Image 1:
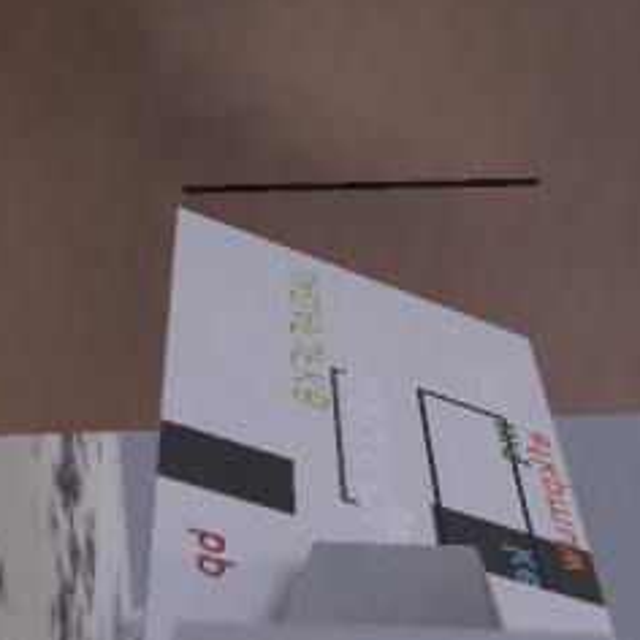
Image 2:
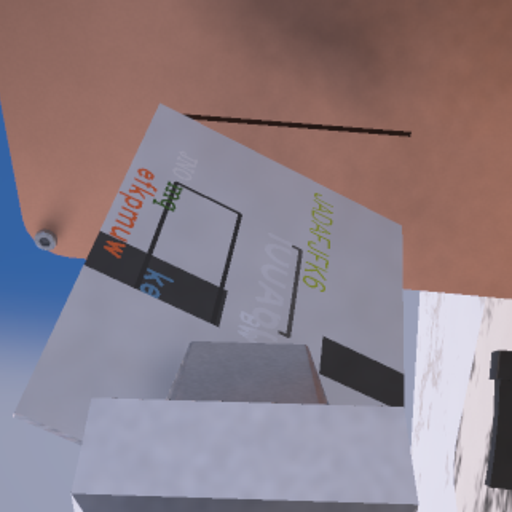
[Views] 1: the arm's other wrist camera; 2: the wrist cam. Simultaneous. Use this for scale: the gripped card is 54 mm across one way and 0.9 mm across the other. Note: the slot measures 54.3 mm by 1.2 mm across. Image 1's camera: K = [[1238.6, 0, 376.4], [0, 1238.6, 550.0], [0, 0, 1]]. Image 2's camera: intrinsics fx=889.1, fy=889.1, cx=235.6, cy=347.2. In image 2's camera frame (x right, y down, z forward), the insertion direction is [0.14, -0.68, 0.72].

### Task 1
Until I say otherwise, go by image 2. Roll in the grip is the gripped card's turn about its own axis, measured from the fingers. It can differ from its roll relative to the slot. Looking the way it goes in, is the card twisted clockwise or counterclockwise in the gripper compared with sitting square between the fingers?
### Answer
It's twisted clockwise in the gripper.

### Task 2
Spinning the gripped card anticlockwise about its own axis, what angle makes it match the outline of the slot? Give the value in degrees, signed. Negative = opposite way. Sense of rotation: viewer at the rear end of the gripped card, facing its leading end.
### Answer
+25

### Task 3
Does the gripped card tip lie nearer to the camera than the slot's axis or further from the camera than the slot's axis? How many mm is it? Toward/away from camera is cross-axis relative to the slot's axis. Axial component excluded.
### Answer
3.6 mm nearer

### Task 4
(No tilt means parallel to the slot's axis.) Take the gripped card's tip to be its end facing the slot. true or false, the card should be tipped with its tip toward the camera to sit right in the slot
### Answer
true

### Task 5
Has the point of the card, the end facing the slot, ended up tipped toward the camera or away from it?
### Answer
Away from it
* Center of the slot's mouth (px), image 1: [362, 185]
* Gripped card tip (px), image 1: [361, 278]
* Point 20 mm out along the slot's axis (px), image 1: [371, 246]
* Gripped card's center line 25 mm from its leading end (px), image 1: [374, 384]
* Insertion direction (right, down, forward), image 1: [-0.08, -0.65, 0.76]
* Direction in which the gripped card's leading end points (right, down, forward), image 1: [-0.08, -0.69, 0.72]
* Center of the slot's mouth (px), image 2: [285, 124]
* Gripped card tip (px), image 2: [283, 167]
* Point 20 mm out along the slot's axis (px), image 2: [276, 173]
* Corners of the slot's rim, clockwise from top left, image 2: [168, 112], [406, 131], [405, 136], [168, 117]
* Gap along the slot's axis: 22.9 mm
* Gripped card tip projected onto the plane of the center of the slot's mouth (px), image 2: [294, 110]
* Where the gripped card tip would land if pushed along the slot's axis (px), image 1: [351, 207]
